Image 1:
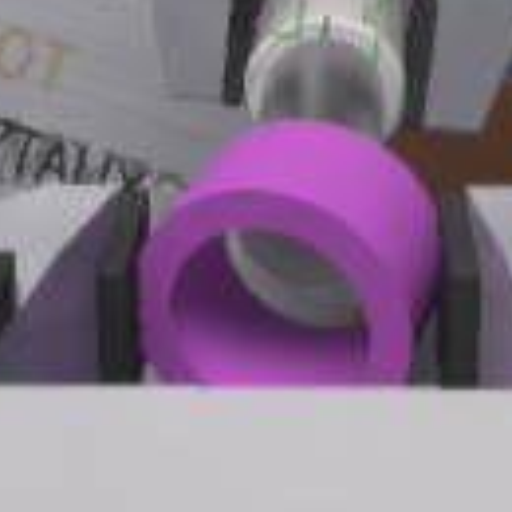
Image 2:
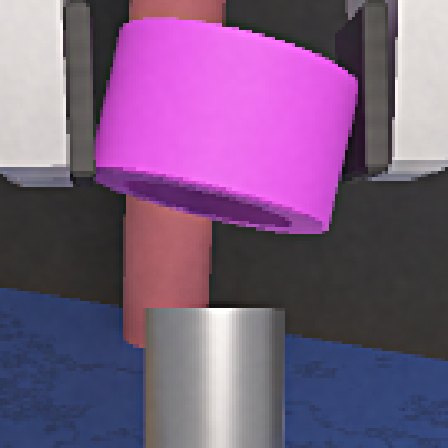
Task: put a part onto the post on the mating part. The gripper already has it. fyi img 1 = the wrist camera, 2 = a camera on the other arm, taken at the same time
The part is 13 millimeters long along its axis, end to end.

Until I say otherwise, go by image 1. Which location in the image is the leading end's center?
[315, 241]
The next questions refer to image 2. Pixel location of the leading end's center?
[207, 204]
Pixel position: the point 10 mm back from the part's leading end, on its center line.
[232, 98]
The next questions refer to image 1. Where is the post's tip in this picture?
[309, 223]
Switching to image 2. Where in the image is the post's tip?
[214, 309]
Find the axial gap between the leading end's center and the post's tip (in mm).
10 mm
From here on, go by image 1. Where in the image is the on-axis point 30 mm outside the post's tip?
[286, 421]
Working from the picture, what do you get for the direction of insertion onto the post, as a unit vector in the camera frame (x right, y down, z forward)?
[0.05, -0.29, 0.96]
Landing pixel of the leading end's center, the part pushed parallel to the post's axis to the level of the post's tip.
[320, 190]
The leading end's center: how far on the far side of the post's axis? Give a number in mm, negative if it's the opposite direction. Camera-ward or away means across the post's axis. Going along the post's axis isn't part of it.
-3
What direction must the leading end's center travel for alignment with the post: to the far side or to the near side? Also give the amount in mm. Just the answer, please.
far side, 3 mm
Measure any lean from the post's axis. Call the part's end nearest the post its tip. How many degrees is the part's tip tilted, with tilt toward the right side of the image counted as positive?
13°
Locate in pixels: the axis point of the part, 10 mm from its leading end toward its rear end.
[280, 301]
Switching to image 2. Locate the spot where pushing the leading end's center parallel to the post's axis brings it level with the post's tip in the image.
[207, 308]
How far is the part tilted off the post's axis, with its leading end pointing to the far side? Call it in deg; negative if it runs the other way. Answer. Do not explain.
-1
